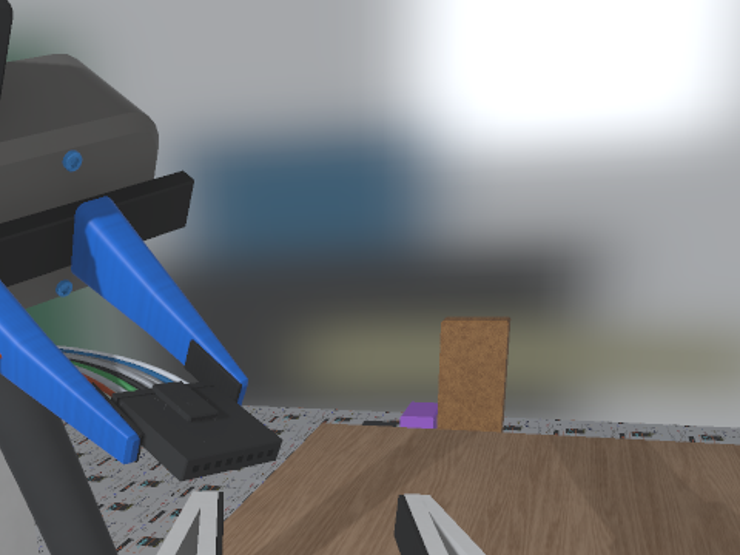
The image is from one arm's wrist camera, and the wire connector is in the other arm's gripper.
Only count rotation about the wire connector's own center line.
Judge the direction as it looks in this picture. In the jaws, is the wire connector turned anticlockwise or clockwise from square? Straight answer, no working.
Clockwise
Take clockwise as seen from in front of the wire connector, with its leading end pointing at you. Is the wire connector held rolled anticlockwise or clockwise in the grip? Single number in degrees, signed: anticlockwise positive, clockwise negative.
-14
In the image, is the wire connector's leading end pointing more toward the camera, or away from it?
Toward
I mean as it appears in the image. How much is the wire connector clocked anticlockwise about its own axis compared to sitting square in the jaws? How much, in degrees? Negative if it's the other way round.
-14
